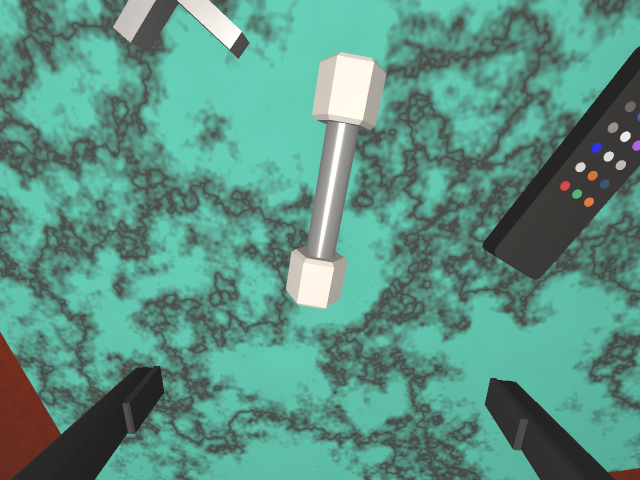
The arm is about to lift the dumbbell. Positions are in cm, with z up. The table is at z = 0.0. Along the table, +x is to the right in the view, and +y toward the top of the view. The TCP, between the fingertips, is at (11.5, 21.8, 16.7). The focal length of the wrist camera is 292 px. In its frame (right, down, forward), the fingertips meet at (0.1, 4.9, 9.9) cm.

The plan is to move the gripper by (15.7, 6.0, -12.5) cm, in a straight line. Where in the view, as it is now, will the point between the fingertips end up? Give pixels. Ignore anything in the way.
(557, 179)

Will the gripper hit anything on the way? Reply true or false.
false

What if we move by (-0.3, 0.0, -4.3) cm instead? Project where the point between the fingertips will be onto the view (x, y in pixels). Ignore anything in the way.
(317, 317)

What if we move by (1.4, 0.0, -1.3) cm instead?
(358, 359)
